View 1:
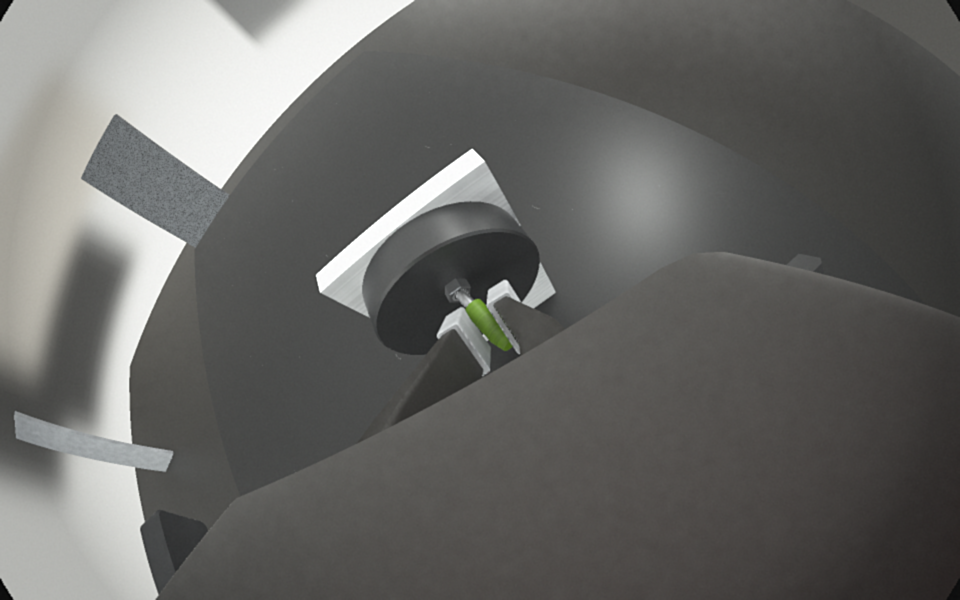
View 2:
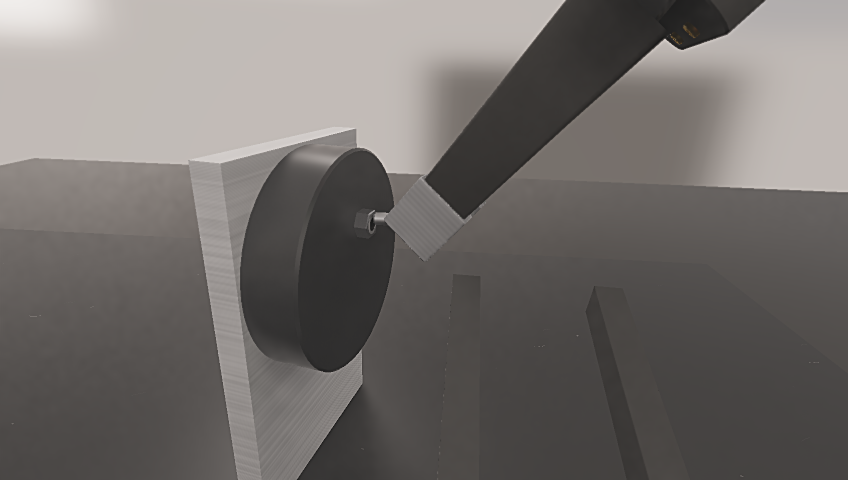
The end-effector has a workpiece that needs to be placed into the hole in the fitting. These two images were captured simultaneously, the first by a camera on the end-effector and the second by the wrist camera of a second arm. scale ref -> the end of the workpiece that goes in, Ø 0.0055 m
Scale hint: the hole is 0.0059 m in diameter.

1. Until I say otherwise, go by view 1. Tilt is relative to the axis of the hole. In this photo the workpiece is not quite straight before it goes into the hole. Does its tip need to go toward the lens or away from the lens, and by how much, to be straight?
Toward the lens, 3°
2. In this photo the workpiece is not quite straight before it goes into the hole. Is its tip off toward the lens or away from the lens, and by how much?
Away from the lens, 3°
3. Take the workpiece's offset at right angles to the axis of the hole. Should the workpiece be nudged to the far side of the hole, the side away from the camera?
Yes
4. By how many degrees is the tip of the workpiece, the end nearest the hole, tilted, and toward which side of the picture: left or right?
11° to the left
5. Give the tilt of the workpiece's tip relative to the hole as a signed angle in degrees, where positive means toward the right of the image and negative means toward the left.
-11°
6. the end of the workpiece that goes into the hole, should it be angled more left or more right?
right
